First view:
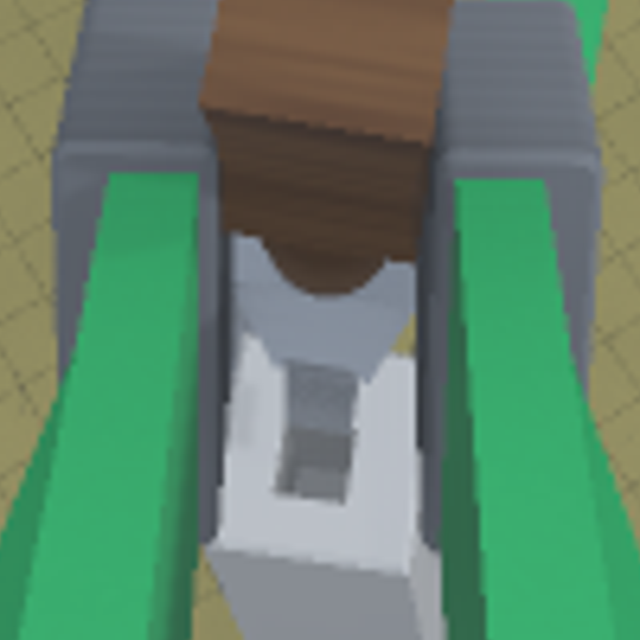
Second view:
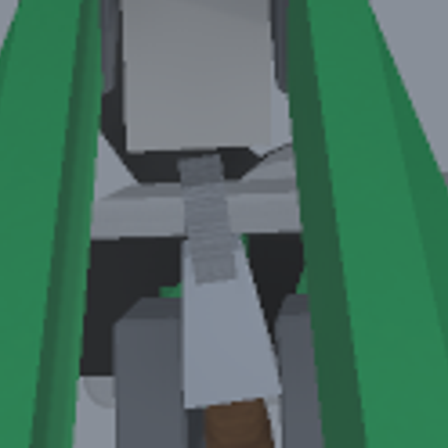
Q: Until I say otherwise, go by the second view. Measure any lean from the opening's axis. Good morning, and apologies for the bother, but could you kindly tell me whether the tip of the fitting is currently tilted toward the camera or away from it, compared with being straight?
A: Toward
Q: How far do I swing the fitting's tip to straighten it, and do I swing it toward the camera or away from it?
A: 4°, away from the camera
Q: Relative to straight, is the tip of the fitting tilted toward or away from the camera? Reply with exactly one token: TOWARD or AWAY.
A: TOWARD
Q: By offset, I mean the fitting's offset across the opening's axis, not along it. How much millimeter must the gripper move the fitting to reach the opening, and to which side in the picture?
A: 1 mm to the left
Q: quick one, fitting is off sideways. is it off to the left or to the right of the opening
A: to the right
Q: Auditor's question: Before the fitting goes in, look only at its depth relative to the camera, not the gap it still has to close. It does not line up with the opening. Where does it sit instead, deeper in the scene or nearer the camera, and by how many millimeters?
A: Nearer the camera, 2 mm
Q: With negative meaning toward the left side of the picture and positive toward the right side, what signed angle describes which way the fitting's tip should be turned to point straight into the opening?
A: +6°
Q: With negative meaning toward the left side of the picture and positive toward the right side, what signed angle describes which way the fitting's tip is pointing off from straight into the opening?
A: -6°
